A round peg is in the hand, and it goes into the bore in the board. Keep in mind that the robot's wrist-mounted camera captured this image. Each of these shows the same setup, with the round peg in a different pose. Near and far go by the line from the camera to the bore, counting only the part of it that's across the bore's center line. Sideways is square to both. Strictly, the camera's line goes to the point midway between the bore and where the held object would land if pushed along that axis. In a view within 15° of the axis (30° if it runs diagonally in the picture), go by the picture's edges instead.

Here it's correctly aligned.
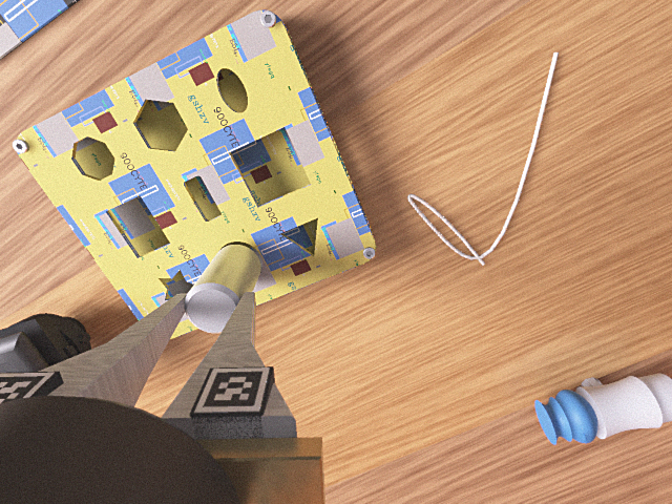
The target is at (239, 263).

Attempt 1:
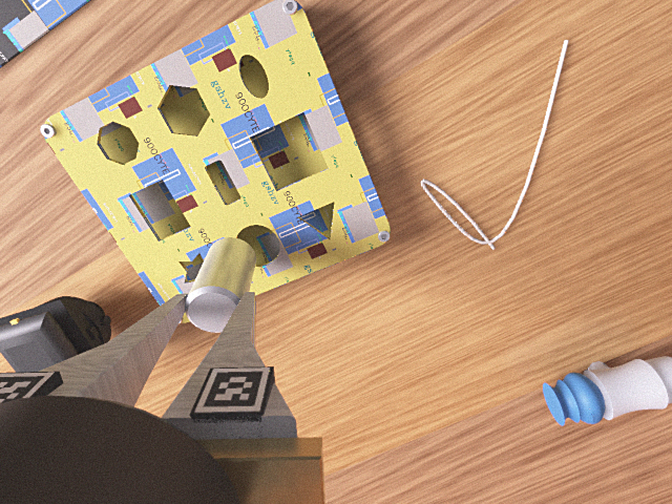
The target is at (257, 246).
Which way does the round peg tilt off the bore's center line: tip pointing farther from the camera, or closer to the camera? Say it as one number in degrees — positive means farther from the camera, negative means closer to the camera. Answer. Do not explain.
-4

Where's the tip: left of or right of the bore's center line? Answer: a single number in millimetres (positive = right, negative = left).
-9.0
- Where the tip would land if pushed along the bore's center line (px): (237, 248)
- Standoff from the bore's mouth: 11.6 mm

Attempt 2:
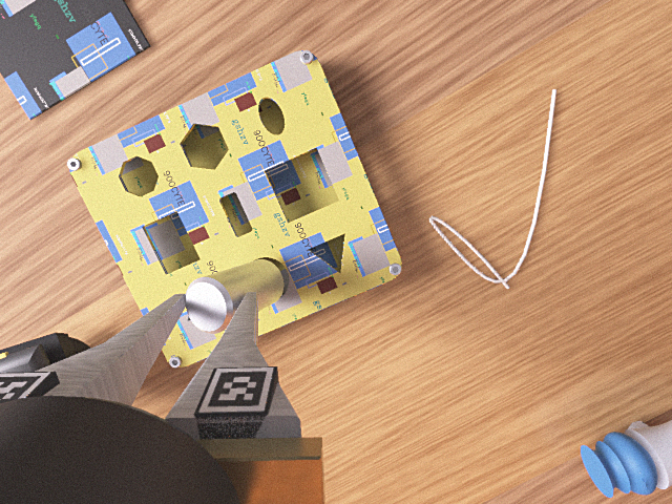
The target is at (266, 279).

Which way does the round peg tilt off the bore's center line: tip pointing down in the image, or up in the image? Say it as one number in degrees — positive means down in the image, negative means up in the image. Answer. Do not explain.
-1

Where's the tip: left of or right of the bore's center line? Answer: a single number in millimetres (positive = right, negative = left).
0.0
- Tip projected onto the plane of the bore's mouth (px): (266, 280)
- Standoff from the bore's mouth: 4.0 mm

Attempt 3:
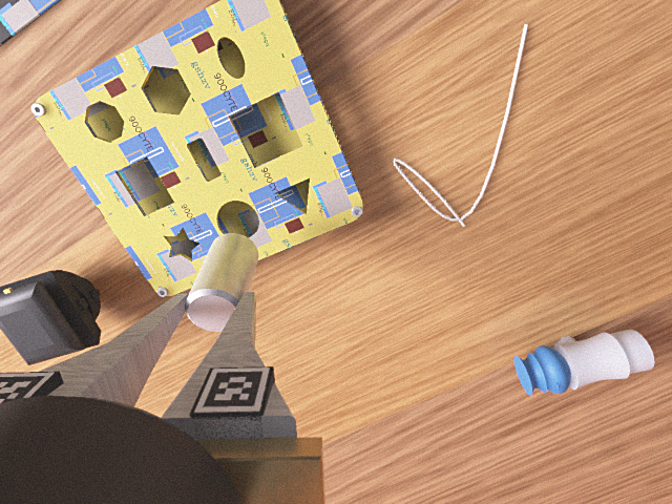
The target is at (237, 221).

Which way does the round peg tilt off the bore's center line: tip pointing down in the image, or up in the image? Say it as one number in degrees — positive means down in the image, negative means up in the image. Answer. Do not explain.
-12

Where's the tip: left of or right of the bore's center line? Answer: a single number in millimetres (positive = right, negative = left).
+4.8
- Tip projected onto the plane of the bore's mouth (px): (246, 233)
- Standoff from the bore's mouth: 29.2 mm

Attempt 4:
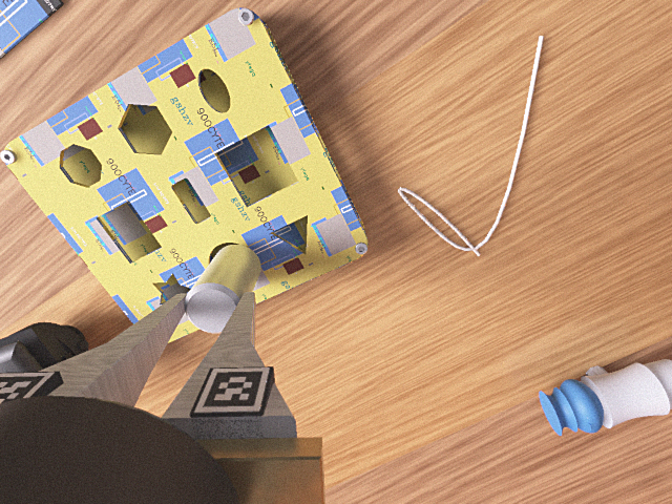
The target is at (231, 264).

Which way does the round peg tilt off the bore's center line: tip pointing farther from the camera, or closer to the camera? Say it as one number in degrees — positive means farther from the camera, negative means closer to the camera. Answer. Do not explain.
0

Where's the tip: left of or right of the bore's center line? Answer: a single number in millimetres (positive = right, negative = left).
+3.4
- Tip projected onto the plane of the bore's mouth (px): (239, 263)
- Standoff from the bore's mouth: 1.4 mm

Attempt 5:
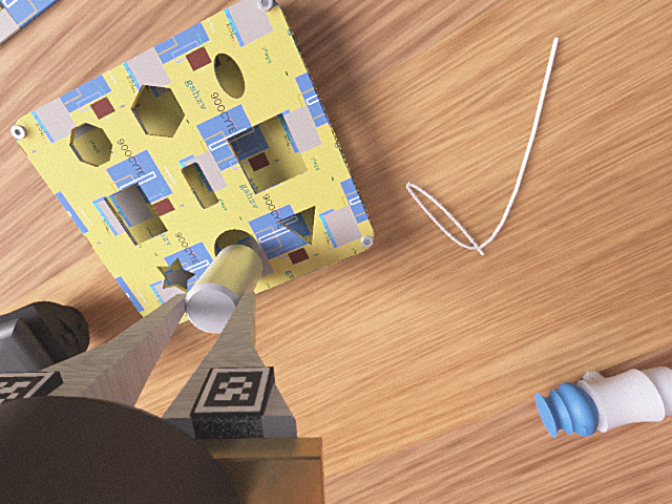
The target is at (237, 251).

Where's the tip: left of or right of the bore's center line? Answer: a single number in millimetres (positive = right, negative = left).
+5.5
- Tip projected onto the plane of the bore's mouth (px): (242, 261)
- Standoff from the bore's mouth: 4.2 mm

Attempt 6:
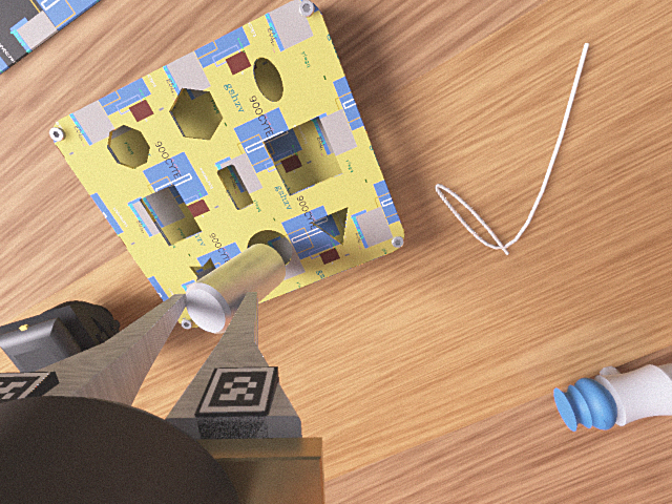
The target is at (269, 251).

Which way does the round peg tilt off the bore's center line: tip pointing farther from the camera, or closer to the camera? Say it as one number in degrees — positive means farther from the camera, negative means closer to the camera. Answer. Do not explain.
-12

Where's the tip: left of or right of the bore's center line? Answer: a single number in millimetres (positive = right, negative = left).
+1.4
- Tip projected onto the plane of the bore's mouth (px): (270, 256)
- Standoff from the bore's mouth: 11.0 mm

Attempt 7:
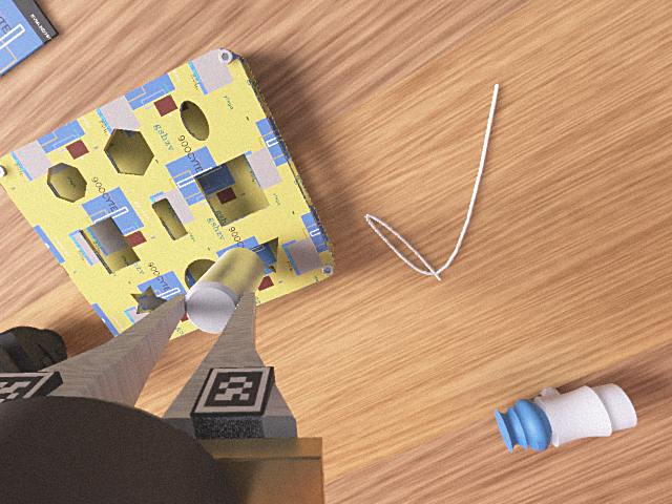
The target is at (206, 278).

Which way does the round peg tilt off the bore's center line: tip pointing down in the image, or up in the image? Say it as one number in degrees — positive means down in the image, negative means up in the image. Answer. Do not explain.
+2

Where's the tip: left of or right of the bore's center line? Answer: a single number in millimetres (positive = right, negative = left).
+25.1
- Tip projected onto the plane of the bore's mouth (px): (246, 260)
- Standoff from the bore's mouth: 10.9 mm
